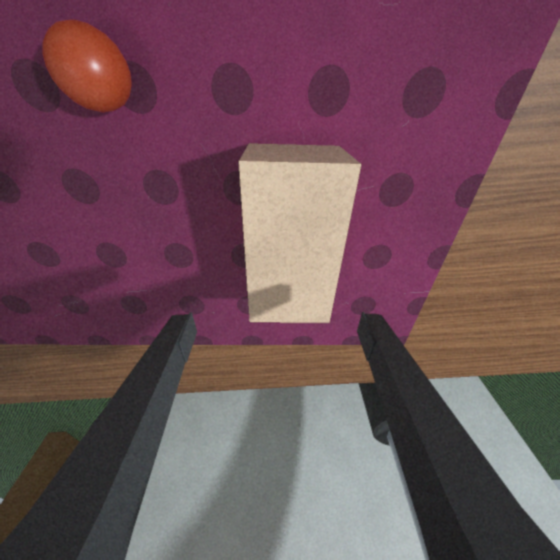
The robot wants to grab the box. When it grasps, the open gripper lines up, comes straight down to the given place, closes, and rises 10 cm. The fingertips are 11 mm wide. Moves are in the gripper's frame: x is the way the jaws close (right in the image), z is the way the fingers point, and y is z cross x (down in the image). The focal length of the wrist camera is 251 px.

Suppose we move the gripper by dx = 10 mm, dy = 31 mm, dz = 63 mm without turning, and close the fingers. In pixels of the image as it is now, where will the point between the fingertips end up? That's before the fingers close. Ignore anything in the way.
(291, 286)

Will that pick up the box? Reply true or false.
true
